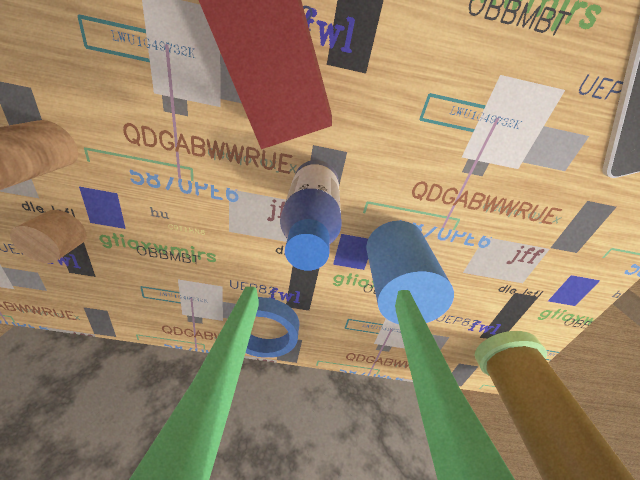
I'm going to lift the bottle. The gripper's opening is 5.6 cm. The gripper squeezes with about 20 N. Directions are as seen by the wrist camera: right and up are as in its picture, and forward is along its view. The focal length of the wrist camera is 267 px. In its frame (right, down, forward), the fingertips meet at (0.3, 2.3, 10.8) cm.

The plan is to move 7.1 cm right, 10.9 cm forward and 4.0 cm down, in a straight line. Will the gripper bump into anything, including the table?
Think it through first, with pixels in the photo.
Path of the gripper's tip: (326, 296) to (410, 317)
Height above the table: 18.3 cm to 11.0 cm
Nothing is in the way.
Answer: No.

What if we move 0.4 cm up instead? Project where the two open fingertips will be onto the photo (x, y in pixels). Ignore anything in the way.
(257, 286) and (396, 289)

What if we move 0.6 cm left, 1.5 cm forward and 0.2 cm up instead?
(251, 284) and (373, 287)
